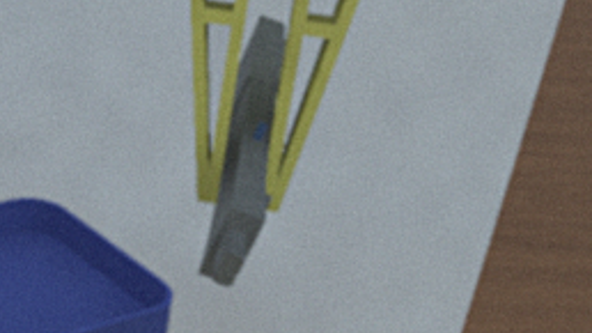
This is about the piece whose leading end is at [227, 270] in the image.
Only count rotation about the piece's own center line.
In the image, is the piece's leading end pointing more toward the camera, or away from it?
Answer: toward
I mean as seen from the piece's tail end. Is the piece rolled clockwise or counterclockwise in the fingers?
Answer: counterclockwise
